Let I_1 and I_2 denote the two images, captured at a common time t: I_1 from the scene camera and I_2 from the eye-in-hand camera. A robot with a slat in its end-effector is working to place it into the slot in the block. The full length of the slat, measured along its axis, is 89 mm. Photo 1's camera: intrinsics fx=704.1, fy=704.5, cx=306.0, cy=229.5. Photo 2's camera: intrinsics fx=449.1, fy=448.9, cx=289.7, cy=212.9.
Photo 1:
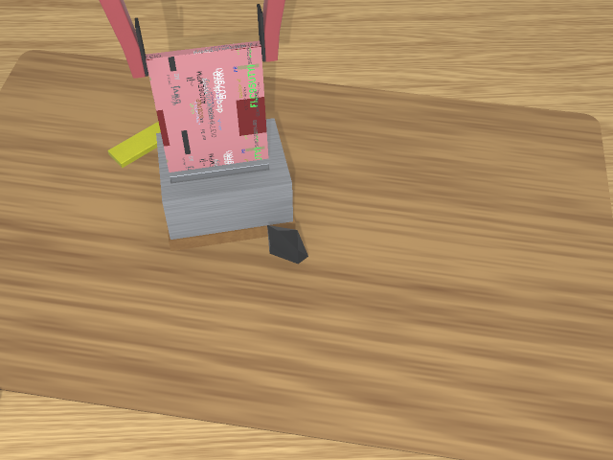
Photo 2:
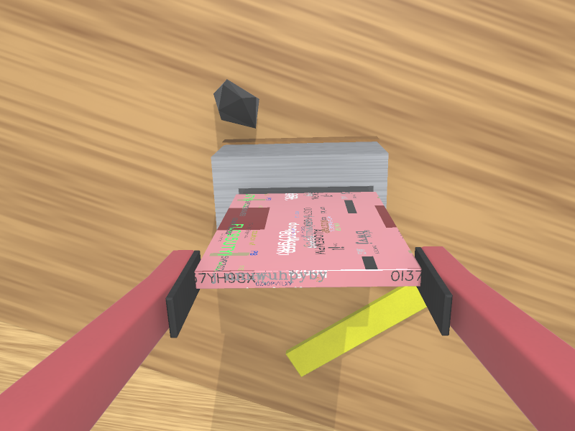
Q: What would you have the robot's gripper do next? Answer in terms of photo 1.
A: It's lined up and straight, so slide it straight in.
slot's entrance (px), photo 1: (220, 173)
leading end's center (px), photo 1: (218, 162)
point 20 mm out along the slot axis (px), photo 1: (217, 151)
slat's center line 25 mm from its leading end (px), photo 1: (214, 134)
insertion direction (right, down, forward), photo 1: [0.01, 0.68, 0.73]
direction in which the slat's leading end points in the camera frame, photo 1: [0.01, 0.68, 0.73]
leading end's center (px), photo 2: (305, 198)
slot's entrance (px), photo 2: (305, 193)
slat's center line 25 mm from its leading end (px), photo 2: (306, 214)
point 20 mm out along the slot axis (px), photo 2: (305, 204)
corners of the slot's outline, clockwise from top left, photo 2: (238, 188), (373, 186), (373, 198), (239, 200)
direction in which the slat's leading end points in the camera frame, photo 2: [0.03, -0.30, 0.95]
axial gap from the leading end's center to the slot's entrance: 10 mm
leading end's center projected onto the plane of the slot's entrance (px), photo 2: (305, 193)
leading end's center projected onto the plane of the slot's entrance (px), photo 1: (220, 173)
